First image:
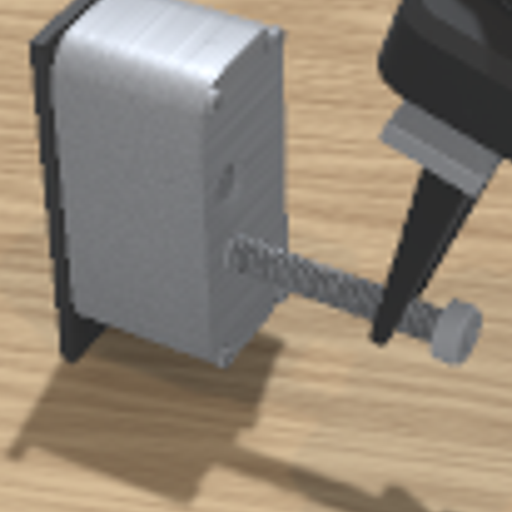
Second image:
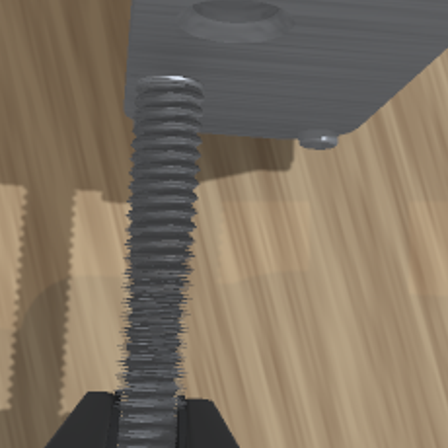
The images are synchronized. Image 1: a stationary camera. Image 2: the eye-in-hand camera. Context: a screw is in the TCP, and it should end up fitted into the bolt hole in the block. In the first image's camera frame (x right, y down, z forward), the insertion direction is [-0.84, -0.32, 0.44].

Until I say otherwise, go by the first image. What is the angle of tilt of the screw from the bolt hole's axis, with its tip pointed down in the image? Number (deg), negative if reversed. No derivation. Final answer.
-1

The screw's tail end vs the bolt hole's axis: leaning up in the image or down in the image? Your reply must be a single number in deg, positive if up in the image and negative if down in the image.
-1

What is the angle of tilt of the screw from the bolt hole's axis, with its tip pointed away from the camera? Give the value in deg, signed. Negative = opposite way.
-1

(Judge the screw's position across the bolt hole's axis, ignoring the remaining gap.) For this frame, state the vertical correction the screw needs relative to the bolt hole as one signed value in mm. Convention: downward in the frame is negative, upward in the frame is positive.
+14.7 mm

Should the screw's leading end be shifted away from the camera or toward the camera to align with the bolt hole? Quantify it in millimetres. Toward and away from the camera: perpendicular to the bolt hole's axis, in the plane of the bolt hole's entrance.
Toward, 4.5 mm
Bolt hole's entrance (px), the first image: (230, 187)
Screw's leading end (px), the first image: (232, 250)
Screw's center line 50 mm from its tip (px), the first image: (409, 315)
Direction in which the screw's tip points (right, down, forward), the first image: [-0.84, -0.34, 0.42]
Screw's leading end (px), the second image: (170, 83)
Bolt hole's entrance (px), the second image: (234, 22)
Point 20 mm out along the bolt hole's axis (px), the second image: (226, 178)
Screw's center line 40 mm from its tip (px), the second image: (151, 374)
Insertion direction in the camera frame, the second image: [0.07, -0.99, 0.15]
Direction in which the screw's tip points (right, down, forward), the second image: [0.07, -0.99, 0.12]
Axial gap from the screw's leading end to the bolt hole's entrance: 4.2 mm
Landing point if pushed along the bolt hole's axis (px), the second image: (172, 54)
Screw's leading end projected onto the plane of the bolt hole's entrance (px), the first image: (218, 245)
